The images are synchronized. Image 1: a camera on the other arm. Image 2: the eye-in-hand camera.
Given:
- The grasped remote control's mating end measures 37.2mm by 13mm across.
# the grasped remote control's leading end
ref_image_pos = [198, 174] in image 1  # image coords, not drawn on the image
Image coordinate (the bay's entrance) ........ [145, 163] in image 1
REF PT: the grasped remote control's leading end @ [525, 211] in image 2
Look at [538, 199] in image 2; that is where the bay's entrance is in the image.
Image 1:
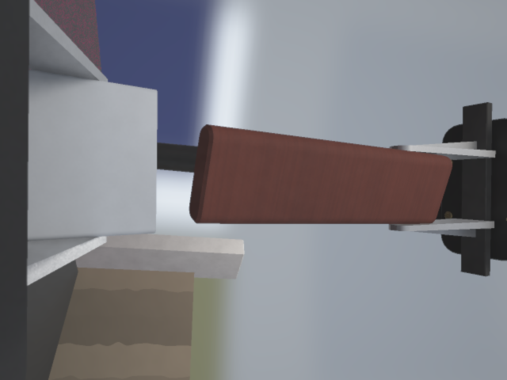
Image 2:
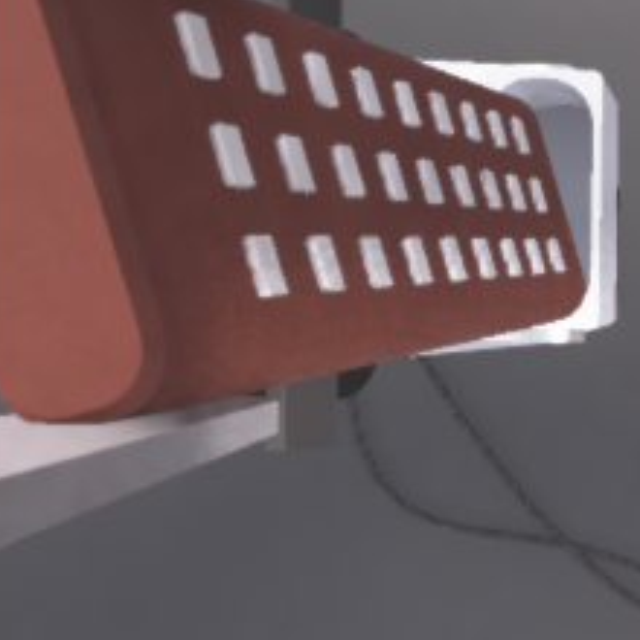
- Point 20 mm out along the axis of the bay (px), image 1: [198, 165]
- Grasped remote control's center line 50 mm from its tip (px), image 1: [309, 181]
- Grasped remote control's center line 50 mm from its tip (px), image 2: [419, 202]
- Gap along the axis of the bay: 20.3 mm
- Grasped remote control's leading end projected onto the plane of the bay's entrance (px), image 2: [541, 217]
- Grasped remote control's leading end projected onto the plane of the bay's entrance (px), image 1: [144, 172]

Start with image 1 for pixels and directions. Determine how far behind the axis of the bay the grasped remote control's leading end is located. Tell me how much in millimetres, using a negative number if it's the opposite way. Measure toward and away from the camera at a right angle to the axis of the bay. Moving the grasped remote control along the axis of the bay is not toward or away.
0.4

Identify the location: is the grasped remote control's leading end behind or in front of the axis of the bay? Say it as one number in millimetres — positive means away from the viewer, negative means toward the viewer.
0.4

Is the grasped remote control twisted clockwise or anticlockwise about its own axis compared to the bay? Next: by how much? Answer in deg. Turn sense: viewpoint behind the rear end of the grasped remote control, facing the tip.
Anticlockwise, 17.3 deg

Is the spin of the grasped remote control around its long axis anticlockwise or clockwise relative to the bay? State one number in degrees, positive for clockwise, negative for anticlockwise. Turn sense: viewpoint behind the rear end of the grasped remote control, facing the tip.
-17.3

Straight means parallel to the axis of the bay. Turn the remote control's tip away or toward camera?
toward

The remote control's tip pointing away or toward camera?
away

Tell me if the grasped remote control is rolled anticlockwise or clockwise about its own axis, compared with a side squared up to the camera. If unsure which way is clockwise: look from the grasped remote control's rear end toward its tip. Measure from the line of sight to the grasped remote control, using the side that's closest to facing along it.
Anticlockwise

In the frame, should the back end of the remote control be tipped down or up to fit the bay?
up

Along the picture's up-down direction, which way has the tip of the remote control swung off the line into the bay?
Upward

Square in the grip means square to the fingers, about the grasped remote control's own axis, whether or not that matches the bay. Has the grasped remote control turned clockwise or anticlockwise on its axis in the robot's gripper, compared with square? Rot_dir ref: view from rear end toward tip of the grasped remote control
Anticlockwise
